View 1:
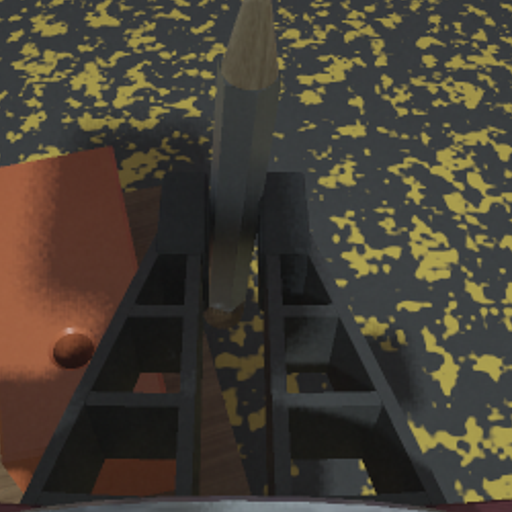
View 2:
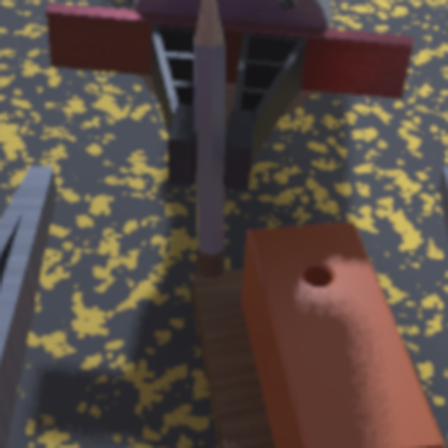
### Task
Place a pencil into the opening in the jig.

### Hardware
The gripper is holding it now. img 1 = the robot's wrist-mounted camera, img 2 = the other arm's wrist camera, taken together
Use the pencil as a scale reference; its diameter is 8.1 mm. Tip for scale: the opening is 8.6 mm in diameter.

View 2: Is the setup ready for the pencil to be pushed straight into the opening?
No. Tilt the pencil's back end 4 degrees right and 10 degrees closer to the camera, pivoting on its bottom. Shift the pencil 30.4 mm right and 7.2 mm farther from the camera. Then guide it straight in.
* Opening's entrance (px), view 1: [72, 348]
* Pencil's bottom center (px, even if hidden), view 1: [222, 312]
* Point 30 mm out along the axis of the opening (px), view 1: [41, 255]
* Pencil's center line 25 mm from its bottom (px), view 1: [229, 250]
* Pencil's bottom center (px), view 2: [210, 271]
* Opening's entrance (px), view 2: [318, 274]
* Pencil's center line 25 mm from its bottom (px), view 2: [210, 195]
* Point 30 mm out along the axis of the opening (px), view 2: [330, 196]
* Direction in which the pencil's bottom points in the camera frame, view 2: [-0.01, 0.88, 0.48]
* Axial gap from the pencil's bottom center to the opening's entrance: 3.8 mm
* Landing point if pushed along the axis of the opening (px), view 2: [210, 281]
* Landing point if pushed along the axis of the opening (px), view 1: [222, 323]
